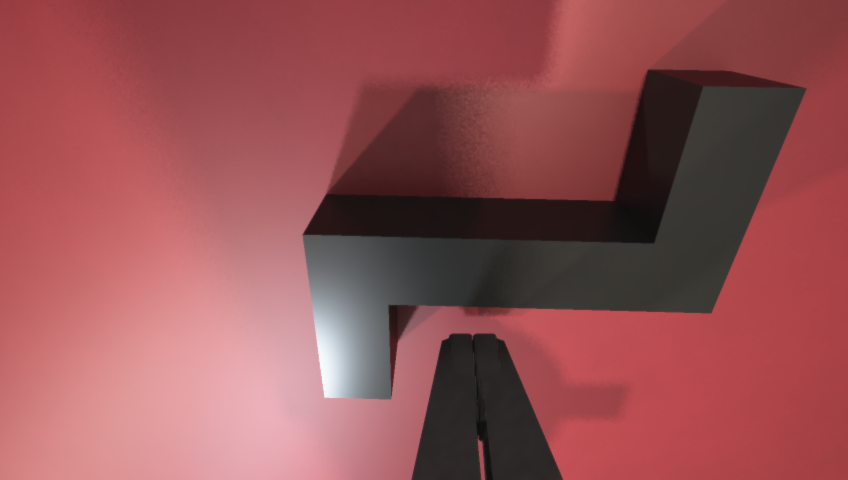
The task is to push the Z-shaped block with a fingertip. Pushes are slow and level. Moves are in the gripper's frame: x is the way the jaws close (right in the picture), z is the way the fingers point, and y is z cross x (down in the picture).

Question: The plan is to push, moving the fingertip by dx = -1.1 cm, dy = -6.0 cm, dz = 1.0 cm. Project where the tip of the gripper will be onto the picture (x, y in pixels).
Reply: (433, 145)

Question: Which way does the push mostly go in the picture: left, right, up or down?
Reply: up

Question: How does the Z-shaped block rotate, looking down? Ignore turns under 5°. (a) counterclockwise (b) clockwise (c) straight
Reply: b

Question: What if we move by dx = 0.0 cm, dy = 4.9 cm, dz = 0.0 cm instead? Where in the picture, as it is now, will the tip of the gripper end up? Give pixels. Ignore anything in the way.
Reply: (466, 428)

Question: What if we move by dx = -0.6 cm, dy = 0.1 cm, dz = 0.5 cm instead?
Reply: (450, 334)

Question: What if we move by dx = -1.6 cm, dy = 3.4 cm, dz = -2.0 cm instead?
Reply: (420, 464)

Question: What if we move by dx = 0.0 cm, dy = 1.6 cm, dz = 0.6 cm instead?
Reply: (468, 361)
